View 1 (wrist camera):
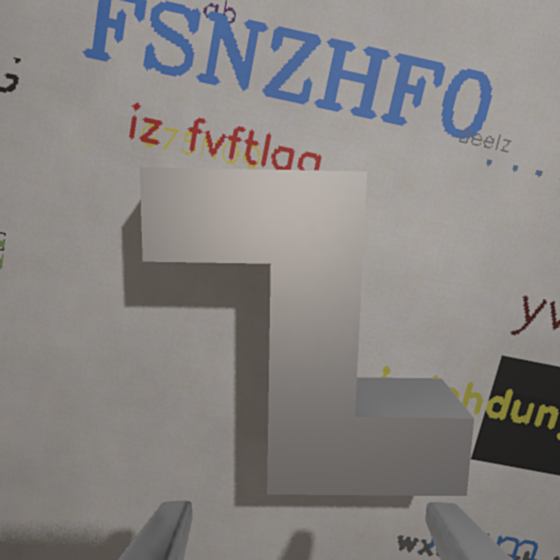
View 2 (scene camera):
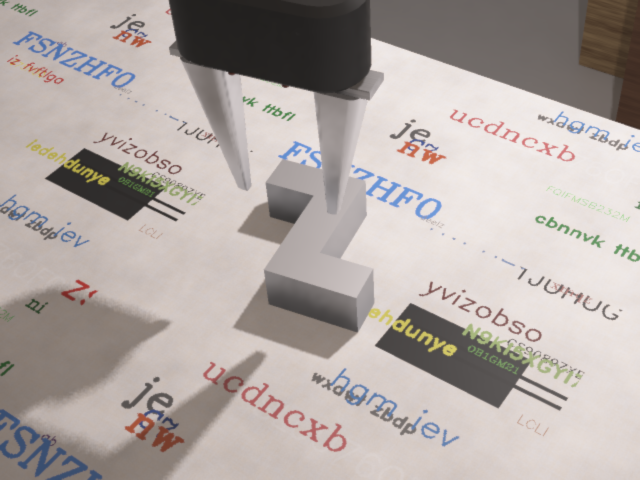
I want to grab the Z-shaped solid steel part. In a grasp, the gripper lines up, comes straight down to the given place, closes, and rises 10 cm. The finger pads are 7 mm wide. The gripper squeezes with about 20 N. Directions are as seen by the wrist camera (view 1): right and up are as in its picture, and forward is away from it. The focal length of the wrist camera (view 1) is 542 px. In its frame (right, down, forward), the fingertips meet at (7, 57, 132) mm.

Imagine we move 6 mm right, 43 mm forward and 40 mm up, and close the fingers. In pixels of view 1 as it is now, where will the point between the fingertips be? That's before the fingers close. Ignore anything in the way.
(319, 330)

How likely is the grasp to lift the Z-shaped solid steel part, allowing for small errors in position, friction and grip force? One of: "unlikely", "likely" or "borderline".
borderline

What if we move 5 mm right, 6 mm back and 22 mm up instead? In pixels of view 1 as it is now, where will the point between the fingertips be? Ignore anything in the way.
(333, 429)

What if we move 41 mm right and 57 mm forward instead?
(418, 442)

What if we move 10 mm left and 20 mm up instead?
(269, 428)

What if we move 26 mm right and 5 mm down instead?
(414, 534)

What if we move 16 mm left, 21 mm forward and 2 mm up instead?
(247, 474)

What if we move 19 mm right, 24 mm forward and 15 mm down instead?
(370, 528)
